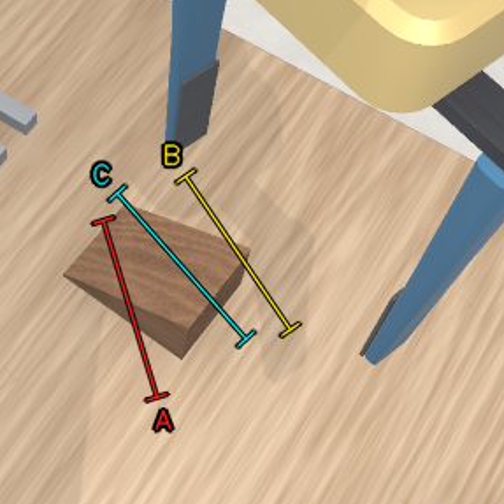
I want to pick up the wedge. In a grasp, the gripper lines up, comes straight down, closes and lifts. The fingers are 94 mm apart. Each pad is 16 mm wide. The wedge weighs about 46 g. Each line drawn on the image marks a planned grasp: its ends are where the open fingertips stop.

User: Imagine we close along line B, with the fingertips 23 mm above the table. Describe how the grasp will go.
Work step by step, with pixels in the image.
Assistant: Open fingertips: (185, 176) and (290, 329)
Way in: clear.
The fingers overlap it by 15 mm from their tips.
They meet a corner or a slope.
That's too steep for friction to hold.
Answer: It slips out as the fingers close.
